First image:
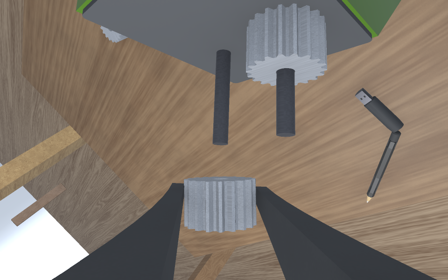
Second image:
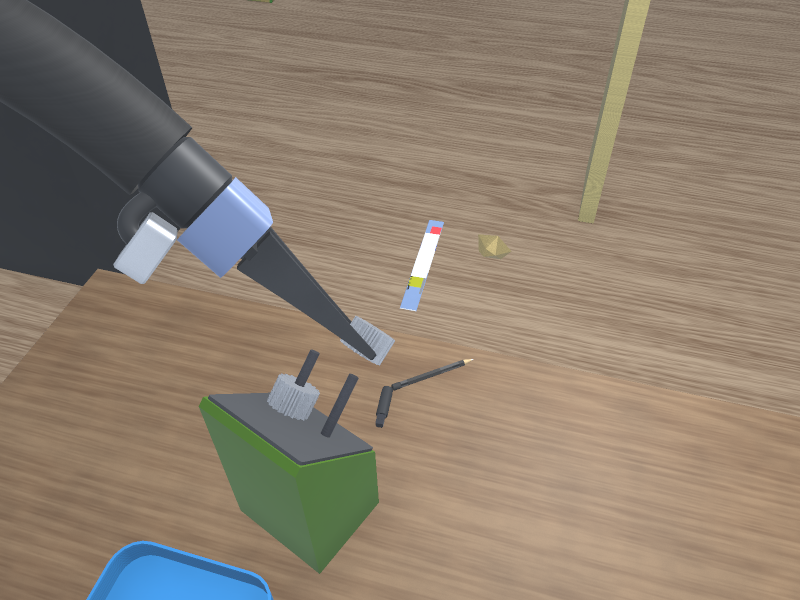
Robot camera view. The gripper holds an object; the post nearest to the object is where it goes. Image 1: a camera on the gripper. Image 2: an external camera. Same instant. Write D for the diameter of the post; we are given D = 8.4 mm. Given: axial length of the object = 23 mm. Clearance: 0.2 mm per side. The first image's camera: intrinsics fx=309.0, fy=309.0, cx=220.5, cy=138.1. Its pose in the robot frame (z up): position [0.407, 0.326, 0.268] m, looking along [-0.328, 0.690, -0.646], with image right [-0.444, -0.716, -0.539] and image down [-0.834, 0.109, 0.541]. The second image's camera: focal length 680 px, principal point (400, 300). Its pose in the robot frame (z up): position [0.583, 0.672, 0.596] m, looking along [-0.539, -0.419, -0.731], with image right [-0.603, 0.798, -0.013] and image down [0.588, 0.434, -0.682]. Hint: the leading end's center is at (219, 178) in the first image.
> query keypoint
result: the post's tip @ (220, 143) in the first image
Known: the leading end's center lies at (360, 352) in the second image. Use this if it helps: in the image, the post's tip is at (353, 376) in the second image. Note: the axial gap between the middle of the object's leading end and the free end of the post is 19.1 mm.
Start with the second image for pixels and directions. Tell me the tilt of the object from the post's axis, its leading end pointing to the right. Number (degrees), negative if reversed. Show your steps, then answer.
Leading end at (360, 352)
20 mm back along its center line: (373, 331)
If it were straight, that would be at (370, 330)
The difference has a component of 2.8 px to the right
At about 1.27 px/mm, that's 2.8 / 1.27 = 2.2 mm
Its tail end leans asin(2.2 / 20) = 6° that way, so its leading end points to the left
Answer: -6
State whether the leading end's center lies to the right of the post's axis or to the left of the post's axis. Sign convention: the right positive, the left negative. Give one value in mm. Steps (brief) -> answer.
Leading end at (360, 352), post at (353, 376)
Gap along the axis ≈ 19.1 mm
Pushed straight on, it lands at (349, 374)
Its miss has a component of 4.7 px to the left
Scale that way ≈ 1.26 px/mm
Offset = 4.7 / 1.26 = 3.7 mm
Answer: -3.7
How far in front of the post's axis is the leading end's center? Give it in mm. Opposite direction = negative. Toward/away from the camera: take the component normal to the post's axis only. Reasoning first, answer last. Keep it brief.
The second image: leading end at (360, 352), post at (353, 376)
The first image: leading end at (219, 178), post at (220, 143)
Let g be the gap along the axis, d the offset away from the second image's camera, and s the offset to the right in the second image
s ≈ -3.7 mm
In the second image it looks 18.4 mm out along the axis: 0.97 g + 0.22 d = 18.4
In the first image it looks 0.5 mm across the axis (right is positive): 0.94 d - 0.33 s = 0.5
Solving: g = 19.1 mm, d = -0.8 mm
Answer: 0.8
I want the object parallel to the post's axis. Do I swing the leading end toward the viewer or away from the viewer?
away
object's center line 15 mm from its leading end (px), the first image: (220, 207)
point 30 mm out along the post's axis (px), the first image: (218, 200)
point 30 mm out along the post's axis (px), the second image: (370, 342)
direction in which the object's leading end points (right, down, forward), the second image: [-0.53, 0.85, 0.00]
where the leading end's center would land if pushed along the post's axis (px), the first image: (221, 142)
